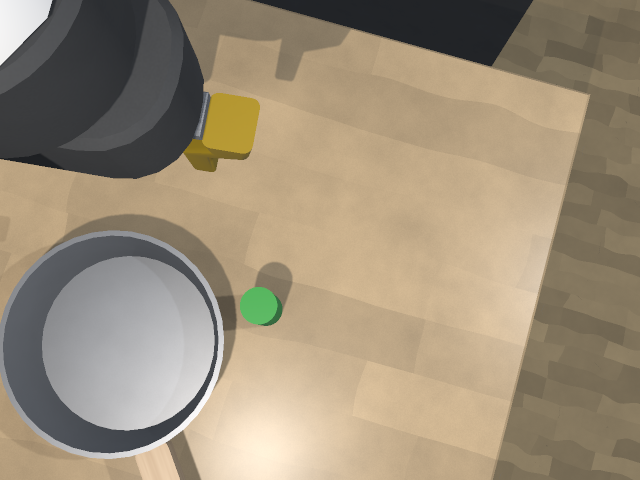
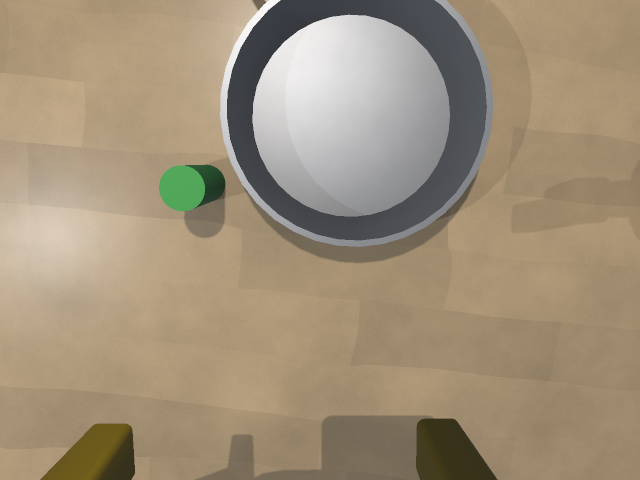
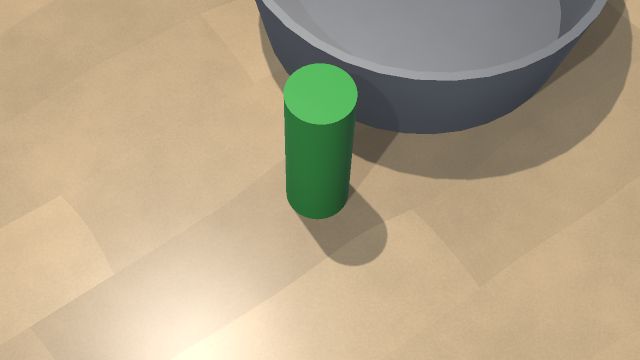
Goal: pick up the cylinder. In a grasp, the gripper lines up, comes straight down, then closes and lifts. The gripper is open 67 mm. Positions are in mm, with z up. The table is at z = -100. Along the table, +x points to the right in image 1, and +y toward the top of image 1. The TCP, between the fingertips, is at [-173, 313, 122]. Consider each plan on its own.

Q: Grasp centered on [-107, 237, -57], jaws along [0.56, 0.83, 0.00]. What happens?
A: The fingers miss it, and close on air.

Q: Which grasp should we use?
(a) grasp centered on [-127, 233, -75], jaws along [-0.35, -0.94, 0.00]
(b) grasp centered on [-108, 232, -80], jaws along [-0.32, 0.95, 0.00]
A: (a)

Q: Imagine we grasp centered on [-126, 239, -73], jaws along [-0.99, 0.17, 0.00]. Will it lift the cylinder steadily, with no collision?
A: No.

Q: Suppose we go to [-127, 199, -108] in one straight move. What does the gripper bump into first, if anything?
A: The pan

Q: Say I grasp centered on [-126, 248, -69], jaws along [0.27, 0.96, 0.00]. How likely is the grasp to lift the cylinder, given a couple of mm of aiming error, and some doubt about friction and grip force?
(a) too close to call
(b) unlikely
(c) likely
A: c
